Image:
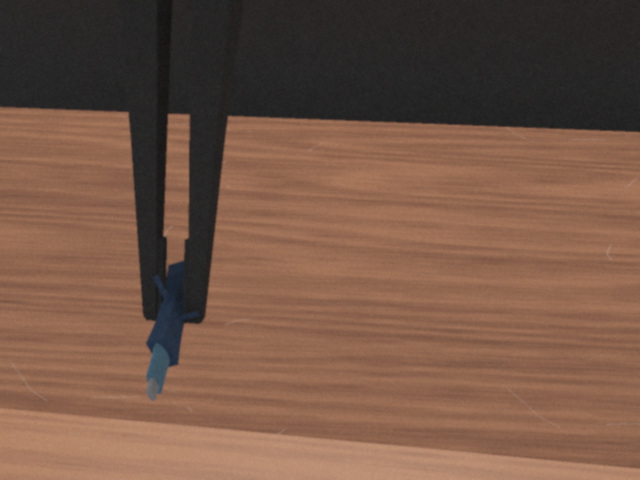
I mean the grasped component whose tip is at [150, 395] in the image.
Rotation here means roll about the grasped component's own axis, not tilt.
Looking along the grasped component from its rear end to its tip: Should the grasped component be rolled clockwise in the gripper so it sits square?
No
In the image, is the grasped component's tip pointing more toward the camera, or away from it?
Toward
